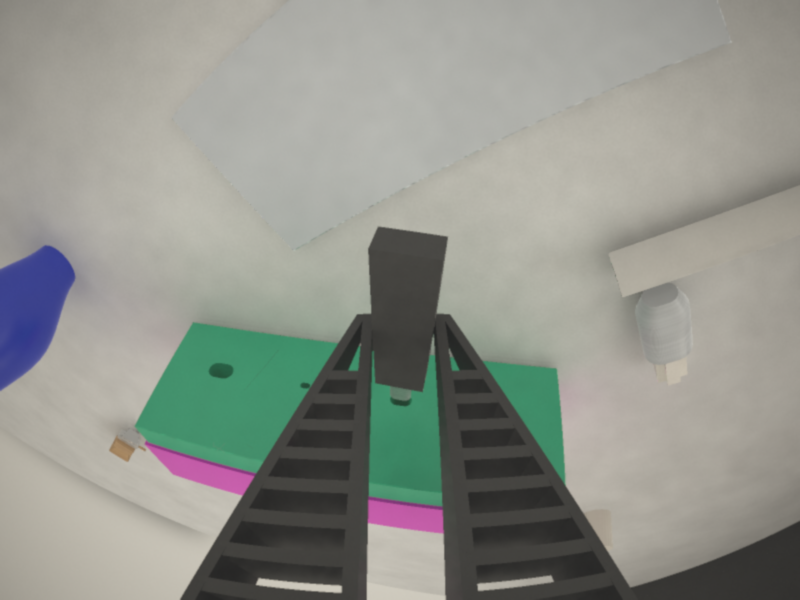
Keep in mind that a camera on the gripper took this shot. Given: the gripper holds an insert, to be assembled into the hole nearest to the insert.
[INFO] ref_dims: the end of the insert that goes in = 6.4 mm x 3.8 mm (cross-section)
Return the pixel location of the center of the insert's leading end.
(400, 394)
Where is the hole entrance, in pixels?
(400, 399)
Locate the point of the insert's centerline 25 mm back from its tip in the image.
(403, 340)
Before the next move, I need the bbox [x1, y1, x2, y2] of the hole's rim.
[390, 393, 411, 406]
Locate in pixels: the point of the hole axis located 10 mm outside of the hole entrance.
(401, 382)
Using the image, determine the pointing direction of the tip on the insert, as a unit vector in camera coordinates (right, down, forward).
[-0.02, 0.71, 0.71]
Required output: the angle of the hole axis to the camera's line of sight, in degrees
33
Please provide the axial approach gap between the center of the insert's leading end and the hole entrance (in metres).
0.0120
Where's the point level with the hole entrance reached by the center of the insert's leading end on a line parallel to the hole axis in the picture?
(400, 415)
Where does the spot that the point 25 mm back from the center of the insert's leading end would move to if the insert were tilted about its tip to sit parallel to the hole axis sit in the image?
(401, 340)
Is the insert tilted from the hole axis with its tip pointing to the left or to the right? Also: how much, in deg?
1 degree left
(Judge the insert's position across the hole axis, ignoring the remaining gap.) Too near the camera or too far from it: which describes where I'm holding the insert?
Too near the camera.
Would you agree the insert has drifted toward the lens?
Yes
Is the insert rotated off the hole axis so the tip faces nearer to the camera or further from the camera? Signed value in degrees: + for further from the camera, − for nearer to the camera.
1
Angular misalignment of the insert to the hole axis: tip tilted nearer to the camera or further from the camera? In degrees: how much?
1 degree further
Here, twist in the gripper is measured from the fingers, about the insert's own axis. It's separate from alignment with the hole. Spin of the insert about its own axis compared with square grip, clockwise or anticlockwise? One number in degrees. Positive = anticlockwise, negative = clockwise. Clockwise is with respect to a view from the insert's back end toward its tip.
-12
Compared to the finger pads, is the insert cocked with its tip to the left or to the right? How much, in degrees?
1 degree left
